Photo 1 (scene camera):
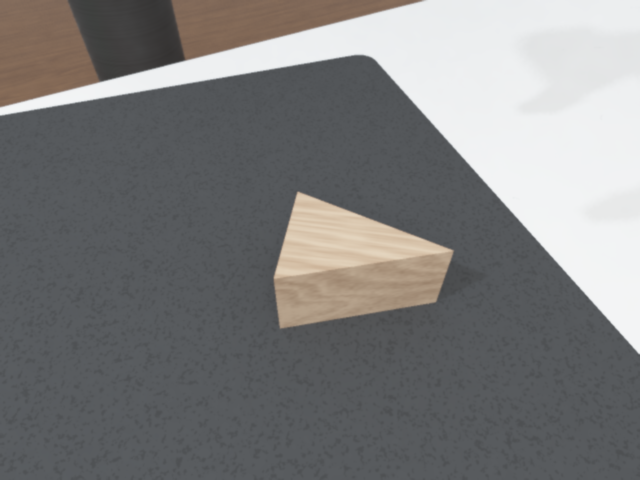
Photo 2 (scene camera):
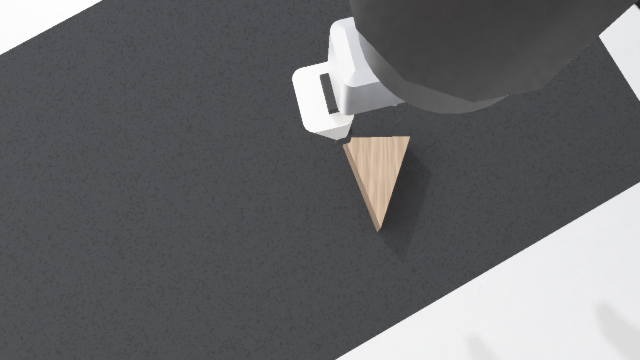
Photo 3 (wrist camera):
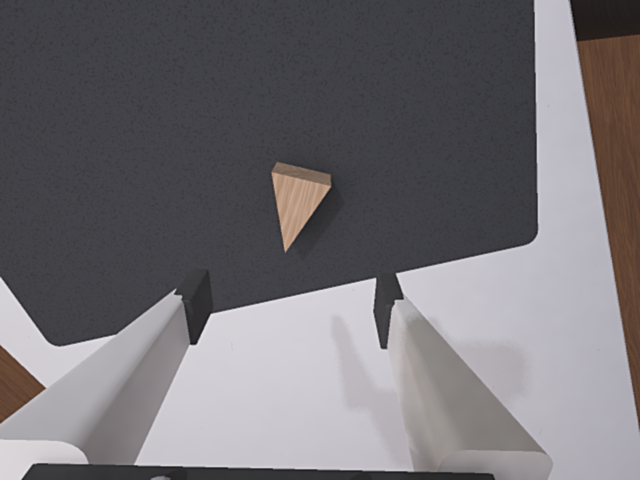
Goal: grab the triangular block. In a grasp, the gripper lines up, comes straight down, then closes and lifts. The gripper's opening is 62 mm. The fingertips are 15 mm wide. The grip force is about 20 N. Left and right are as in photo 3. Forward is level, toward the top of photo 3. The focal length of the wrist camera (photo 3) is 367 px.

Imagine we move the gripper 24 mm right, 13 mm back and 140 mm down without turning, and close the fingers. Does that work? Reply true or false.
false

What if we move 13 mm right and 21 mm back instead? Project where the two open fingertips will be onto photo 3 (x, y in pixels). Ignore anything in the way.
(251, 334) and (404, 337)

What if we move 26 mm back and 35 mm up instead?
(191, 415) and (383, 420)

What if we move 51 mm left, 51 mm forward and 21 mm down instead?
(75, 144) and (240, 147)

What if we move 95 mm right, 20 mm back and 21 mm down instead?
(440, 303) and (577, 306)

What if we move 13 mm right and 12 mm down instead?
(252, 273) and (403, 277)

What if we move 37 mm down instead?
(233, 247) and (364, 250)

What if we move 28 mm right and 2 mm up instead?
(285, 293) and (451, 296)

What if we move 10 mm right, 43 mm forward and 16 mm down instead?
(237, 167) and (404, 171)
